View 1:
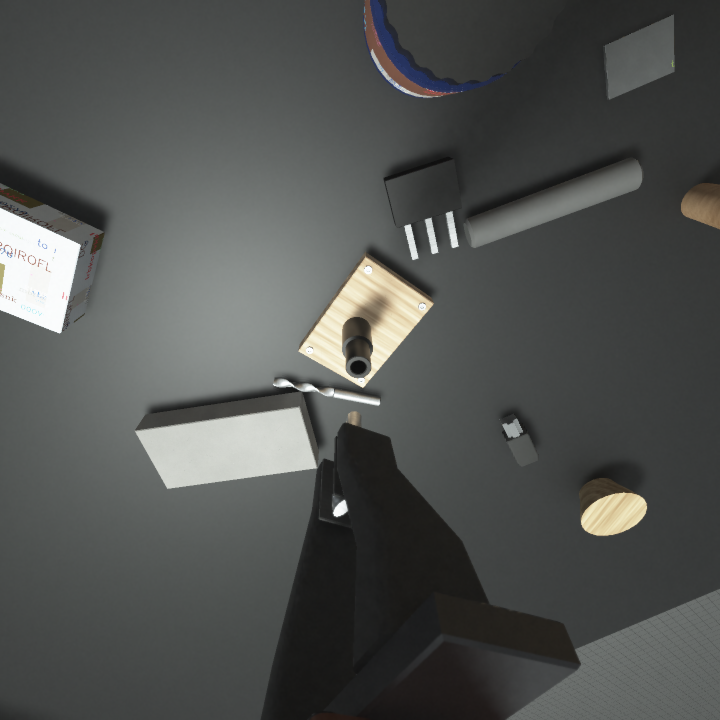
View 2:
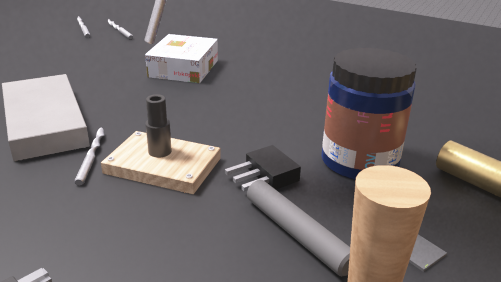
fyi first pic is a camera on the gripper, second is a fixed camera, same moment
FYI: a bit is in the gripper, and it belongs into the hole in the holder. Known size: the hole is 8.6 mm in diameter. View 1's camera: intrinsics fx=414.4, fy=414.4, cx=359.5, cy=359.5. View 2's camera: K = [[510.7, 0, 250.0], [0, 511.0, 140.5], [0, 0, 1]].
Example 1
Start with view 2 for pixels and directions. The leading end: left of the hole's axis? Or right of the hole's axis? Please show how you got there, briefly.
Leading end at [149, 42], hole at [155, 98]
Gap along the axis ≈ 42.1 mm
Pushed straight in, it lands at [153, 96]
Its miss has a component of 1.9 px left
Scale that way ≈ 1.37 px/mm
Offset = 1.9 / 1.37 = 1.4 mm
=> Left

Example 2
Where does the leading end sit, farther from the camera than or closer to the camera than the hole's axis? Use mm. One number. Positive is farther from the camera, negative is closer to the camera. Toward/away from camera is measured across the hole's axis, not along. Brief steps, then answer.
View 2: leading end at [149, 42], hole at [155, 98]
View 1: leading end at [354, 418], hole at [358, 367]
Let g be the gap along the axis, d the offset away from view 2's camera, and s the offset to the right in view 2
s ≈ -1.4 mm
In view 2 it looks 39.3 mm out along the axis: 0.9 g + 0.43 d = 39.3
In view 1 it looks -3.0 mm across the axis (right is positive): -0.99 d + 0.13 s = -3.0
Solving: g = 42.3 mm, d = 2.8 mm
=> 2.8

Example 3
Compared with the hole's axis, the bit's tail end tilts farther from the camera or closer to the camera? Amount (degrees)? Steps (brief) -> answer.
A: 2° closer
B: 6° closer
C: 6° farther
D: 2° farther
If it were straight, the bit would be seen about 71° from end-on
It's seen about 77° from end-on
Its tail end leans 77 - 71 = 6° farther from the camera, so its leading end points closer to the camera
=> C

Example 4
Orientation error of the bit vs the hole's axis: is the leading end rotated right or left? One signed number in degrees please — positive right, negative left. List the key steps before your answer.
Leading end at [149, 42]
20 mm back along its center line: [156, 15]
If it were straight, that would be at [146, 14]
The difference has a component of 10.1 px right
At about 1.48 px/mm, that's 10.1 / 1.48 = 6.8 mm
Its tail end leans asin(6.8 / 20) = 20° that way, so its leading end points left
=> -20
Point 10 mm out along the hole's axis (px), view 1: [359, 377]
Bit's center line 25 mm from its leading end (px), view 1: [352, 437]
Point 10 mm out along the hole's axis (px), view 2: [154, 85]
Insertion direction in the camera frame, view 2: [-0.02, 0.86, 0.50]
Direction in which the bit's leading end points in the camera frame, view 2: [-0.34, 0.88, 0.34]
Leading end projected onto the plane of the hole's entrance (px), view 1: [353, 369]
